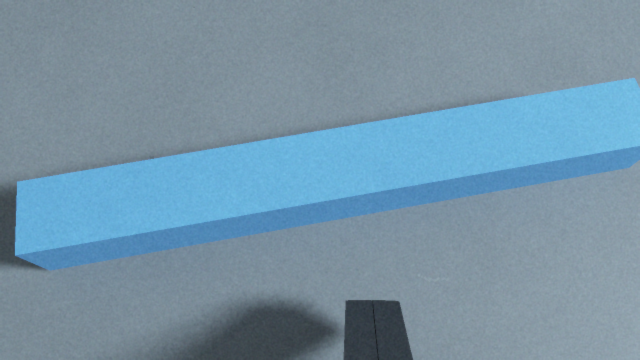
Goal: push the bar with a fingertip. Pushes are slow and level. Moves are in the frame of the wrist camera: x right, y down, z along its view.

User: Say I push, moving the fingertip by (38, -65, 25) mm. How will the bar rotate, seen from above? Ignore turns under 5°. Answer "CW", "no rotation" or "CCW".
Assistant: CCW

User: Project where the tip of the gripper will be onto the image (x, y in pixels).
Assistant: (496, 64)

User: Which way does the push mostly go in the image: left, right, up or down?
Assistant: up

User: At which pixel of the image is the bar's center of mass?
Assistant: (341, 174)

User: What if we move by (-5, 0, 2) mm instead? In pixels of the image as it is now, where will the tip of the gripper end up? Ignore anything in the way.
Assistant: (351, 312)
